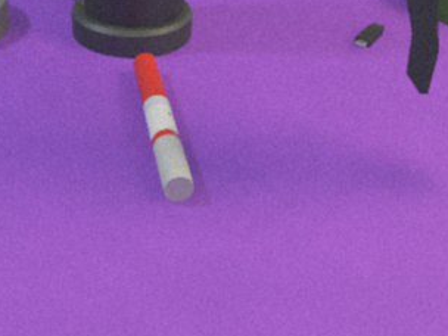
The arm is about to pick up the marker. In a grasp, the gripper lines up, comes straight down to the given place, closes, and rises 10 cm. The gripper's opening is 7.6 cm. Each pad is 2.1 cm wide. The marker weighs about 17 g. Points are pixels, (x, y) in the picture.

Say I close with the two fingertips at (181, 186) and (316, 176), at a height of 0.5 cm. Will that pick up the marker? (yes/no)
no
